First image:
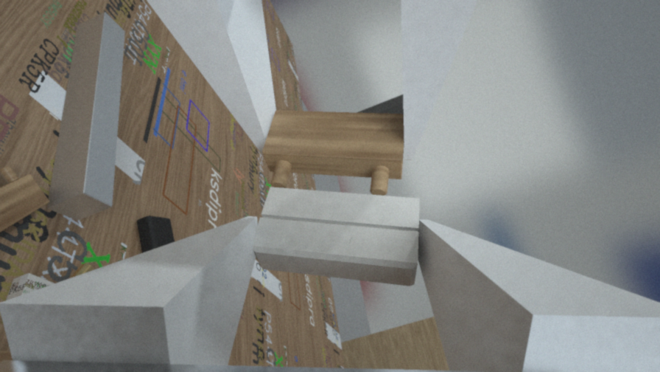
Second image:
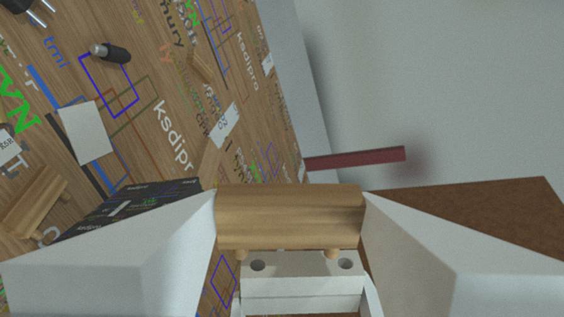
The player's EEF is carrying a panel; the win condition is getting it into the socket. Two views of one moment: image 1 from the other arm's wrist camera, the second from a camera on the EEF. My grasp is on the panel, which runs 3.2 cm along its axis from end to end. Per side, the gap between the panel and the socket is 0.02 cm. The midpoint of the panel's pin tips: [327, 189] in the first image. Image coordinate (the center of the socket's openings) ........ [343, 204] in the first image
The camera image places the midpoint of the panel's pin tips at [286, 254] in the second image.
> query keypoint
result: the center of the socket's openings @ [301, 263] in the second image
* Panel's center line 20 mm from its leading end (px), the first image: [335, 145]
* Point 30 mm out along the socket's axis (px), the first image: [354, 141]
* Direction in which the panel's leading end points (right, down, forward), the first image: [-0.16, 0.81, -0.56]
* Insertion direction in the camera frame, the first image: [-0.17, 0.77, -0.62]
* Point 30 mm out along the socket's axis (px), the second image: [306, 205]
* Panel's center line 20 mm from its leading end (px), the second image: [288, 218]
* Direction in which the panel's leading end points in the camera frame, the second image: [-0.03, 0.82, 0.57]
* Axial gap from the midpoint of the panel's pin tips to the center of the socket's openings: 5.6 mm
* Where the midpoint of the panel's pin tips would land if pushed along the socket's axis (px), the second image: [285, 264]
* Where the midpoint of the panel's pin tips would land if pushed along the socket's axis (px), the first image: [324, 202]

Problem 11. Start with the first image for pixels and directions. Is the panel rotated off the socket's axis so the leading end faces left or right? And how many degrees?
1° right

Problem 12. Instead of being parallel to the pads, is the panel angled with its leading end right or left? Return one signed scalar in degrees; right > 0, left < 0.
-1

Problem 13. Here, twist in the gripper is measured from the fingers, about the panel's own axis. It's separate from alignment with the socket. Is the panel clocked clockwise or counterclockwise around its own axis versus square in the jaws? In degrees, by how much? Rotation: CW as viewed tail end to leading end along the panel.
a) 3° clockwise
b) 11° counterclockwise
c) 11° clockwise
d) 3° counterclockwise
d

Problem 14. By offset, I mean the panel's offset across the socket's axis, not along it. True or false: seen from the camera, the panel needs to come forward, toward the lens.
True

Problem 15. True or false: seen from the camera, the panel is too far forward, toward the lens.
False

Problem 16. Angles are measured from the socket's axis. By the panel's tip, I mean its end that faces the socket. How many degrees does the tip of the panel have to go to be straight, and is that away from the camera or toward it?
4°, toward the camera

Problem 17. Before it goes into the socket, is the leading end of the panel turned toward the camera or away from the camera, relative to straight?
away

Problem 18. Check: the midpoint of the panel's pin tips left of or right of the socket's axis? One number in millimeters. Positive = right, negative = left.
-6.5

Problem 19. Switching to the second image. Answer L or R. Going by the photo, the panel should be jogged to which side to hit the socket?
R

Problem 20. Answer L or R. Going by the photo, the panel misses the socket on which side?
L

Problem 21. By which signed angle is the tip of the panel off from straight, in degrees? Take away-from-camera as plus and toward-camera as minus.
+4°

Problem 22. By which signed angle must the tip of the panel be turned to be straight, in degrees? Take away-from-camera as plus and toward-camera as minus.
-4°
